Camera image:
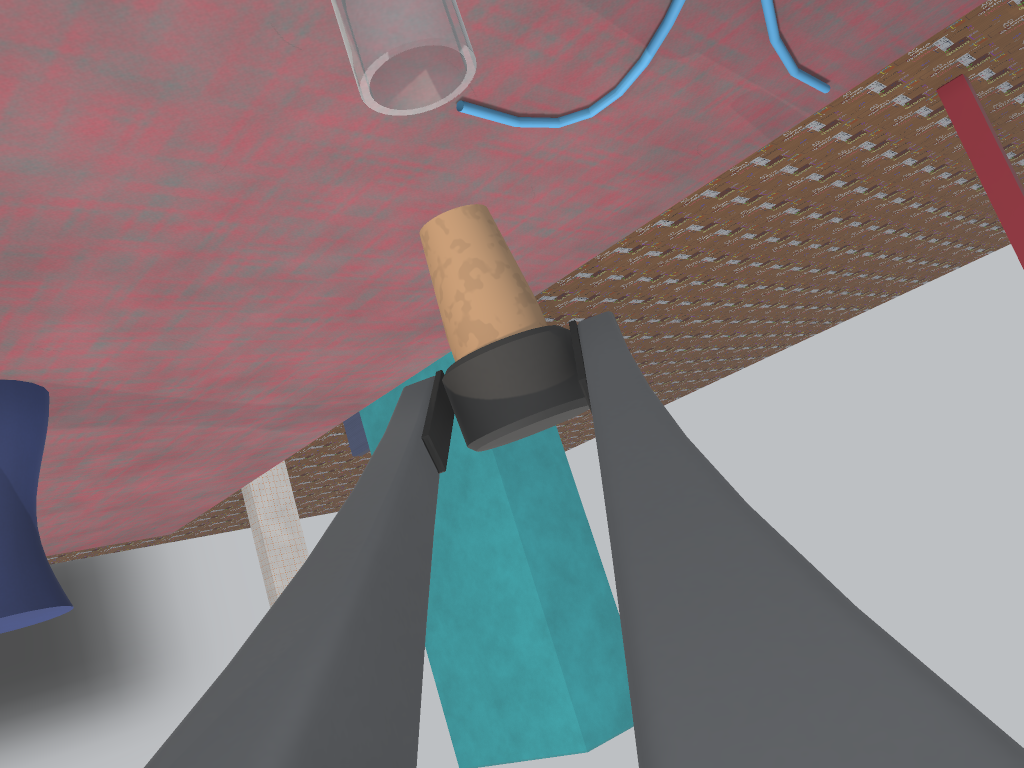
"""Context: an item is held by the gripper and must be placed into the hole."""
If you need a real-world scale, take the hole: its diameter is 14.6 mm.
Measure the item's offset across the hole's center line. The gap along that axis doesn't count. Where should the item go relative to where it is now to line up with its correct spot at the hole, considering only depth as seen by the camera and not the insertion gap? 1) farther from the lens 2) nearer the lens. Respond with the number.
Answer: 2
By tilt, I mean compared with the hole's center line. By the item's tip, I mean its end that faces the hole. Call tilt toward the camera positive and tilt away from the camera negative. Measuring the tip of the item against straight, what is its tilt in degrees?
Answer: +5°
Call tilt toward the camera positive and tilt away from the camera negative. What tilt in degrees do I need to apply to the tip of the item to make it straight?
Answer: -5°
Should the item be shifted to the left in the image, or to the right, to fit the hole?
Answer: It should be shifted to the right.
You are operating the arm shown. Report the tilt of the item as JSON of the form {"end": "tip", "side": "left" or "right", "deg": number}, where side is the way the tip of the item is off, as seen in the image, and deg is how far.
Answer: {"end": "tip", "side": "left", "deg": 3}
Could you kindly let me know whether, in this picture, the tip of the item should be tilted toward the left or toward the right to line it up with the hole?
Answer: The tip should be tilted toward the right.
